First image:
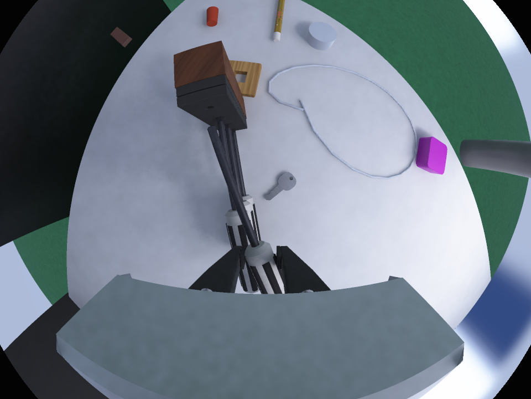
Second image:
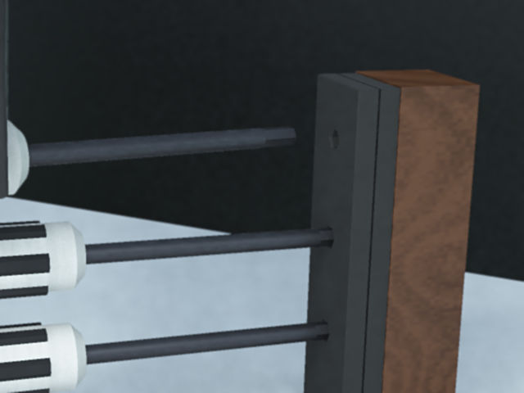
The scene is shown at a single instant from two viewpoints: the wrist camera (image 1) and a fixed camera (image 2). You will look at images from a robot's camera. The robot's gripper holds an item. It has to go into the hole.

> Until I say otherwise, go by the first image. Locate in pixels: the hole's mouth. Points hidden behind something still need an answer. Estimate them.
[209, 107]

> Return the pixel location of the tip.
[211, 126]

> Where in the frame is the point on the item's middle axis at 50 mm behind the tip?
[239, 205]

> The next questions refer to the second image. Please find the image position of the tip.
[292, 135]

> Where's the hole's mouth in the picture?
[334, 139]

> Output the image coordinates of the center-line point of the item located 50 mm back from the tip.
[124, 148]

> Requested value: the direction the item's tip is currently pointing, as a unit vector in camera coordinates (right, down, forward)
[0.86, -0.09, 0.51]

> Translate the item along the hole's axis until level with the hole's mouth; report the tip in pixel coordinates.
[334, 133]

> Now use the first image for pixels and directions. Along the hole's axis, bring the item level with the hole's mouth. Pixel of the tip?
[208, 107]

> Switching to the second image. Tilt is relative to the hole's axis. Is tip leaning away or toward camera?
away

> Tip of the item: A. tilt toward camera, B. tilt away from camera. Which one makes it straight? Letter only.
A

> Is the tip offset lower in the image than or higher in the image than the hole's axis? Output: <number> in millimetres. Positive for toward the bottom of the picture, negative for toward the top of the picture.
-1

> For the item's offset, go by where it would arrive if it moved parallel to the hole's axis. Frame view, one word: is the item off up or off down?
up

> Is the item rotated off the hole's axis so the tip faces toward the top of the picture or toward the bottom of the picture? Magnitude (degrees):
Up, 2 degrees

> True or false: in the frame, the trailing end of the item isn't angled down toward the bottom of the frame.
False

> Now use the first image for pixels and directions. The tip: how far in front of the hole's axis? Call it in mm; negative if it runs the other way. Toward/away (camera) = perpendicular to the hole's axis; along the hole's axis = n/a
1

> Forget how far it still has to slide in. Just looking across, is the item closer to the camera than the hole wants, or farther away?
closer
